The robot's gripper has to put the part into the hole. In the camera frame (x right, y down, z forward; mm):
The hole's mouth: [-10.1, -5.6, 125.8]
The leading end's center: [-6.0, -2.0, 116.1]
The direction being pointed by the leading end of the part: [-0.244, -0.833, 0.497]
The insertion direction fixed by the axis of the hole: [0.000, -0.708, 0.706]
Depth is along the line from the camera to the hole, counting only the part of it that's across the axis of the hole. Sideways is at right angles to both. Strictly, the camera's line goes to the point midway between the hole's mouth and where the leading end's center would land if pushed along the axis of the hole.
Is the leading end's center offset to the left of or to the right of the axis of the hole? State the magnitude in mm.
right, 3.7 mm
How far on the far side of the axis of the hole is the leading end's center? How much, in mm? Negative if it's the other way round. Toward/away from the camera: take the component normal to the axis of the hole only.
-4.8
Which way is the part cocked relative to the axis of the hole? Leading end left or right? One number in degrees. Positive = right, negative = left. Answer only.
-15
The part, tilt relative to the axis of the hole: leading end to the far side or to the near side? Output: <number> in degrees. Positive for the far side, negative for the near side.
-13
